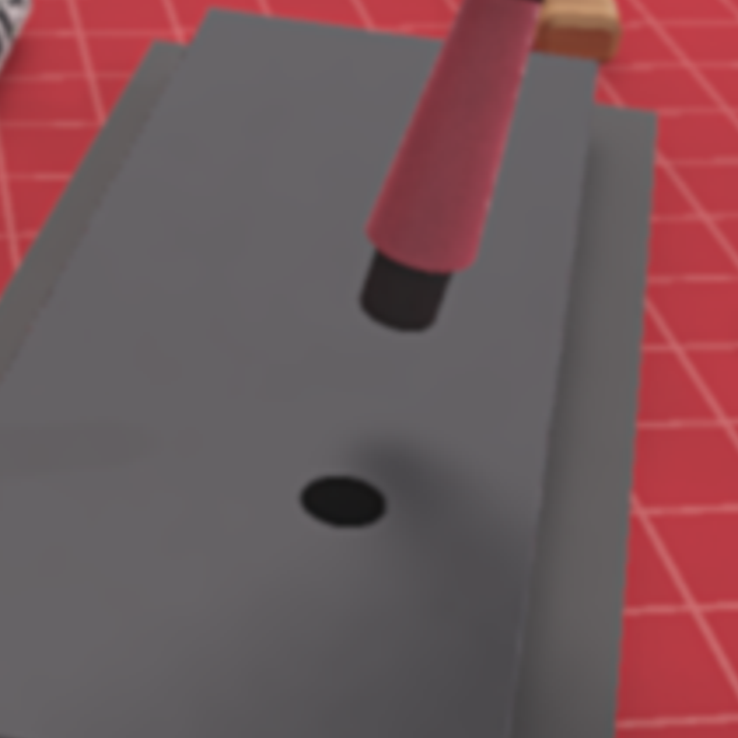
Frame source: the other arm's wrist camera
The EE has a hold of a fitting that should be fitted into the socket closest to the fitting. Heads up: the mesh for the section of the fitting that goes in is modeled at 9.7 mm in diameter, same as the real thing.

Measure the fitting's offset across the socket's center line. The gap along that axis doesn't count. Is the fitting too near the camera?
No
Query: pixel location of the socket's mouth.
[343, 501]
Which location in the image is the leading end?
[396, 311]
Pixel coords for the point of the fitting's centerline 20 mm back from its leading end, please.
[446, 165]
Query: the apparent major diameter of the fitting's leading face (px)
76
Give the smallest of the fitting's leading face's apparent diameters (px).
35
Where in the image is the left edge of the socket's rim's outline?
[299, 494]
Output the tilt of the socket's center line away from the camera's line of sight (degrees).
53
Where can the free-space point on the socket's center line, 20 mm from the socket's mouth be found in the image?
[363, 362]
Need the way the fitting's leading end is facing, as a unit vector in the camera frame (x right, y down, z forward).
[-0.19, 0.79, 0.58]
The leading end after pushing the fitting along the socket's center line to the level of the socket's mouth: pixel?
[379, 420]
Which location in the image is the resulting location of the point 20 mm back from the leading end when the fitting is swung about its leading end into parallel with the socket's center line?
[419, 164]
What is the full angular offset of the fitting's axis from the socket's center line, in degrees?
9
